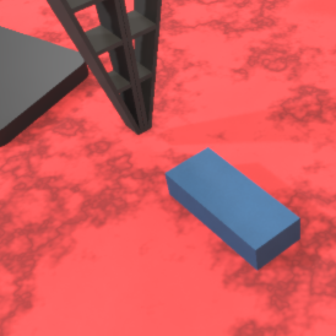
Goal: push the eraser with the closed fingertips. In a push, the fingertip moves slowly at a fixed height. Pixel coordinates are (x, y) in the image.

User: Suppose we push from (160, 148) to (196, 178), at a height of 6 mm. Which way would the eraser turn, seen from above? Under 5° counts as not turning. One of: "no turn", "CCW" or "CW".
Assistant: no turn
